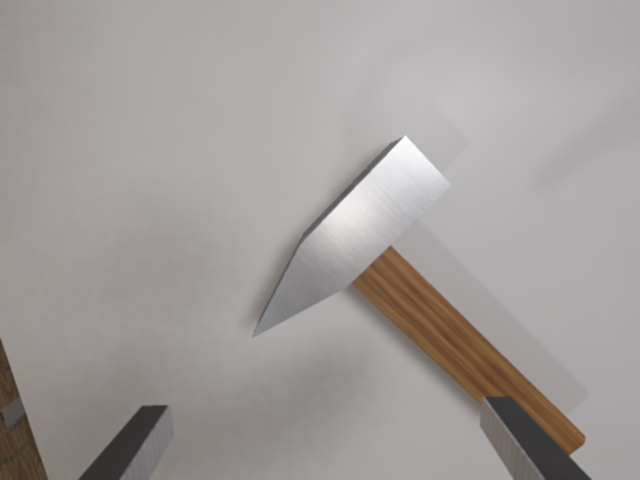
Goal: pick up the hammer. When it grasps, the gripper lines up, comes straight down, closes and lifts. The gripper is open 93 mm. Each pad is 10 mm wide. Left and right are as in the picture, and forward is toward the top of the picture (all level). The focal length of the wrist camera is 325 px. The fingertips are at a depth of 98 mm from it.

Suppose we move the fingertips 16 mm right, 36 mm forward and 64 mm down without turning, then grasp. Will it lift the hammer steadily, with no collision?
No.
